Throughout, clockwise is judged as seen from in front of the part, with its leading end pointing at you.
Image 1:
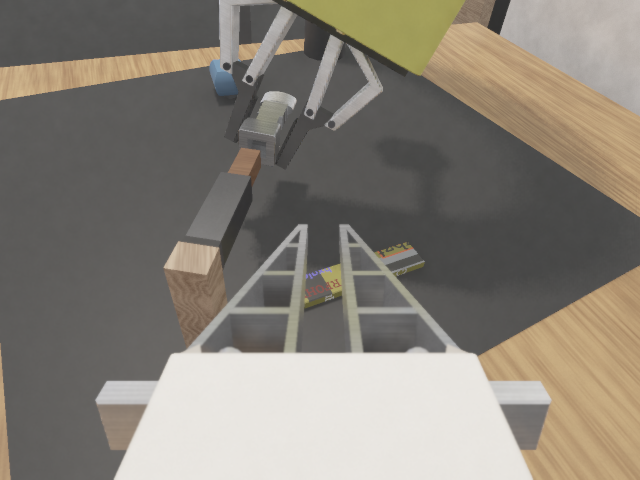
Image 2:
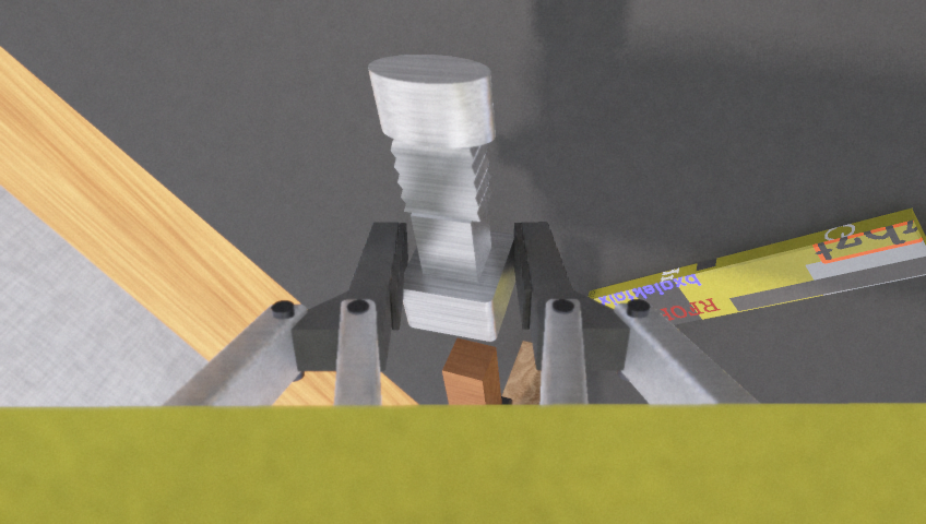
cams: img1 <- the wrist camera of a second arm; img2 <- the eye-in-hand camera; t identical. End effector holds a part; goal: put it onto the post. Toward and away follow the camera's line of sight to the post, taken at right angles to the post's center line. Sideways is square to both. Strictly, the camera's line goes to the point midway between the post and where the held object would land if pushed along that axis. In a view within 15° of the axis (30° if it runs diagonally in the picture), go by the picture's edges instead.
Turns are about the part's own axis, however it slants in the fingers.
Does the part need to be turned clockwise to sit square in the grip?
yes
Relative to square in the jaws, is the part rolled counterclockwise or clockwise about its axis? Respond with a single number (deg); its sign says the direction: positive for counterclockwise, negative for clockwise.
17
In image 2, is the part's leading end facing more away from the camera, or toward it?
away
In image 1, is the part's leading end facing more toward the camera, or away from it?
toward
